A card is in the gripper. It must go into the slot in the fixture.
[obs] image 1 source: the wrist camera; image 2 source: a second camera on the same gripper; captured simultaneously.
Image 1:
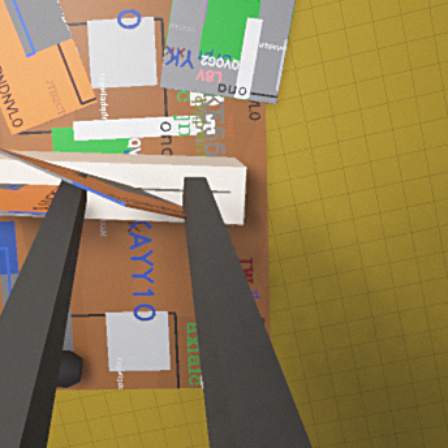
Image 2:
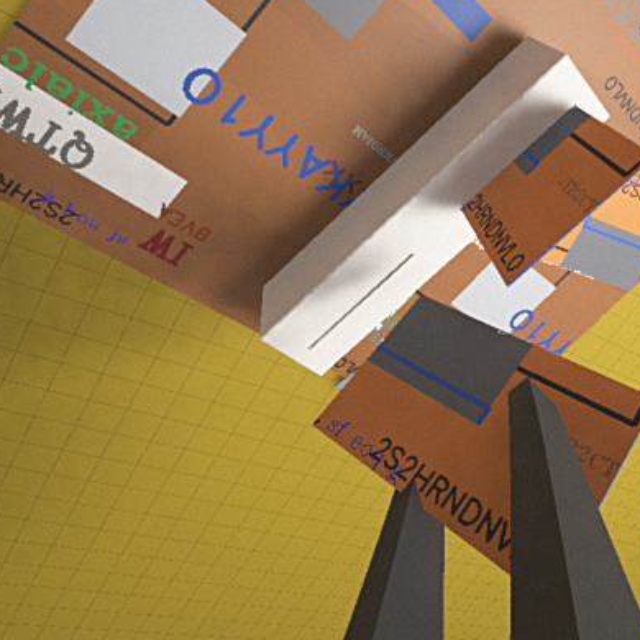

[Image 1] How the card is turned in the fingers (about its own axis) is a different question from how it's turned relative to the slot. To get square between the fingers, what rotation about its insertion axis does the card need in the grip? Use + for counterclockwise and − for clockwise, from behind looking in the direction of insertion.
21°

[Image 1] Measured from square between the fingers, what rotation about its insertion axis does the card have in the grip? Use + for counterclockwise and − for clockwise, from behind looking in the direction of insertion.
-21°

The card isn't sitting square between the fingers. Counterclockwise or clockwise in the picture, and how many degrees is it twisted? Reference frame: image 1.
Clockwise, 21°

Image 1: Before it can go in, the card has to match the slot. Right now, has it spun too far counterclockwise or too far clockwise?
clockwise

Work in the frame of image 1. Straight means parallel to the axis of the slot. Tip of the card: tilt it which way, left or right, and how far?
27° to the left

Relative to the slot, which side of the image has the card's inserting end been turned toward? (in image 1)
Right

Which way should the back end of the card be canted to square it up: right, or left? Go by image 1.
It should be canted right.

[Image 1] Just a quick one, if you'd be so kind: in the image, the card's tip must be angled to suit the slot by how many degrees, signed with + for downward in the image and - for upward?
-18°
